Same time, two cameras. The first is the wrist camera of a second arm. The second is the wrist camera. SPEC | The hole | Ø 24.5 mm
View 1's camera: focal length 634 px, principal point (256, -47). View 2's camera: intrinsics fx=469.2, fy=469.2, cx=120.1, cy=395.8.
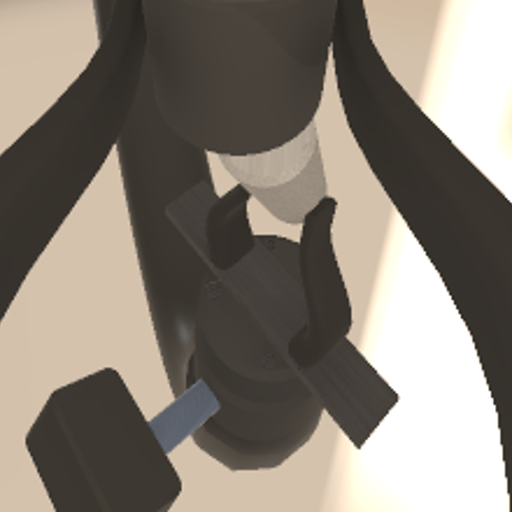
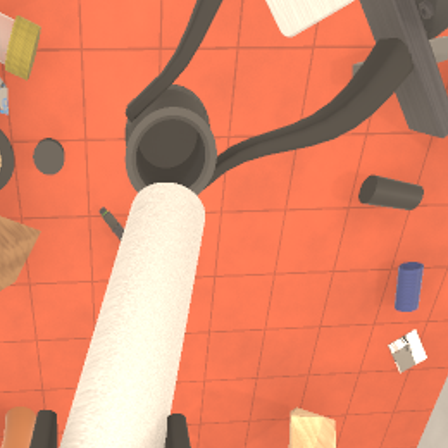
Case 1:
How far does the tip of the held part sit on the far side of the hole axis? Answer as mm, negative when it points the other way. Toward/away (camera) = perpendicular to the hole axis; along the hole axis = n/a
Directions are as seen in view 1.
6.4
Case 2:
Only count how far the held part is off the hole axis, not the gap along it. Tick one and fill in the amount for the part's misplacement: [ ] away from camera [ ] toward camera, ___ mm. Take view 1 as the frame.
Away from camera, 6.4 mm
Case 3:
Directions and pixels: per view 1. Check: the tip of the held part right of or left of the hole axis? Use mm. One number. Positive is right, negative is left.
5.6
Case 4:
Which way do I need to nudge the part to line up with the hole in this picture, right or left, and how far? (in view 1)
Left, 5.6 mm
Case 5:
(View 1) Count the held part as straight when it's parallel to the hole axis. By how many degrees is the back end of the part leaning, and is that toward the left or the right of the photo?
8°, toward the right.
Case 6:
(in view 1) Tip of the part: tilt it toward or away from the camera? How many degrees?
Away, 20°
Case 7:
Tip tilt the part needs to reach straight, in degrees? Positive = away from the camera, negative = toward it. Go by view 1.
+20°
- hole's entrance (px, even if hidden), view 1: (238, 79)
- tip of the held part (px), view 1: (263, 131)
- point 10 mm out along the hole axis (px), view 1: (238, 109)
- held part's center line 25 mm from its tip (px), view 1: (274, 151)
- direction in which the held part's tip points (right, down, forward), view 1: [-0.12, -0.46, -0.88]
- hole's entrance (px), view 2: (170, 159)
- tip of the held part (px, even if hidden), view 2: (168, 211)
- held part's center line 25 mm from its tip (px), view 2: (155, 268)
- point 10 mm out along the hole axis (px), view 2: (171, 167)
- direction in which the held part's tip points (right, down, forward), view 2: [0.21, -0.85, 0.48]
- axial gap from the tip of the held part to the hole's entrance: 27.6 mm
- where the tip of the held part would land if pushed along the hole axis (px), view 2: (166, 184)
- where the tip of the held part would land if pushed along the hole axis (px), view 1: (268, 54)
